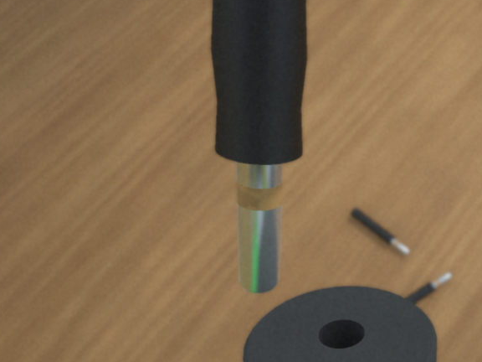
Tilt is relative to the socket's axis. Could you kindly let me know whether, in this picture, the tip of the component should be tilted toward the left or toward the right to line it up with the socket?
The tip should be tilted toward the right.
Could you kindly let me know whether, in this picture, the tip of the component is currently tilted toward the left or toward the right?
The tip is tilted toward the left.
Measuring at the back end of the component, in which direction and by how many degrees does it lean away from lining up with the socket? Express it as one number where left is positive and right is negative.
-7°
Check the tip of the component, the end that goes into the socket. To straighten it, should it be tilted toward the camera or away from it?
Toward the camera
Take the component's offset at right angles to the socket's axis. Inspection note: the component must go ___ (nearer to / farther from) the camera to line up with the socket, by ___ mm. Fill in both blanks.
Nearer to, 4.7 mm
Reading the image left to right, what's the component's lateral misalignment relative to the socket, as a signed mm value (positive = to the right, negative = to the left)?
-7.0 mm
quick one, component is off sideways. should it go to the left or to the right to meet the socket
to the right
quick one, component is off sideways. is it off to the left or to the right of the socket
to the left
